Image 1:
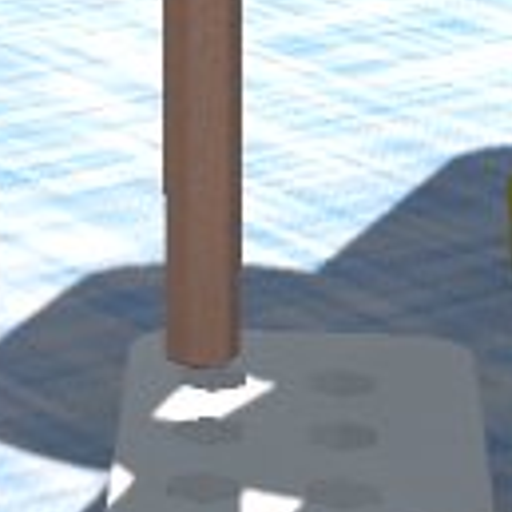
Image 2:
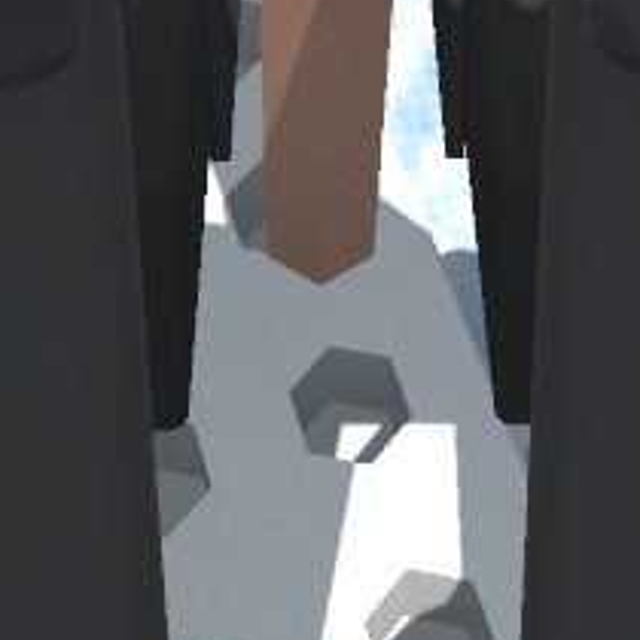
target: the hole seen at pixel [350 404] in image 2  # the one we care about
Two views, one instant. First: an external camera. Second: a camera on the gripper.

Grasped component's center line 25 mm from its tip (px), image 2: (324, 59)
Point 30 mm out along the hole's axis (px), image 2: (349, 214)
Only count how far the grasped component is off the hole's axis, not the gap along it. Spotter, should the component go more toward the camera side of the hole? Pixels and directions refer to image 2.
Yes
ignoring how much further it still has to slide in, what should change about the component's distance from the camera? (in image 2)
make it closer
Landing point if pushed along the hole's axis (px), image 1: (201, 457)
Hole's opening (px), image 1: (208, 430)
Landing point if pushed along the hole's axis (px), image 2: (322, 303)
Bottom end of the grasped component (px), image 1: (202, 358)
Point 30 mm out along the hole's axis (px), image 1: (210, 191)
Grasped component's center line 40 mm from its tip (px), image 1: (202, 22)
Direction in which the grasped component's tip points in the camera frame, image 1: [0.04, 0.97, 0.23]
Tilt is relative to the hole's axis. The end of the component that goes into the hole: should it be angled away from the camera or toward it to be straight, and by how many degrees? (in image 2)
Toward the camera, 2°
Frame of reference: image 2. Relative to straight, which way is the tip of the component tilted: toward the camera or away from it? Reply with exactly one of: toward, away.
away
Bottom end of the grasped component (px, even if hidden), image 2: (320, 229)
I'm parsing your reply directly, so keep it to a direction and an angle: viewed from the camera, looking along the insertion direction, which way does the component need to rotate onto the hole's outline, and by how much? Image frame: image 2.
counterclockwise 18°
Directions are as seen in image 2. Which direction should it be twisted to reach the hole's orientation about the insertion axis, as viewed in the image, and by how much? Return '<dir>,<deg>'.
counterclockwise,18
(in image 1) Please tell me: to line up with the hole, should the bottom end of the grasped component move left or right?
Right
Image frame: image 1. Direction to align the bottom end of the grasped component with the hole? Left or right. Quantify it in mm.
Right, 1 mm
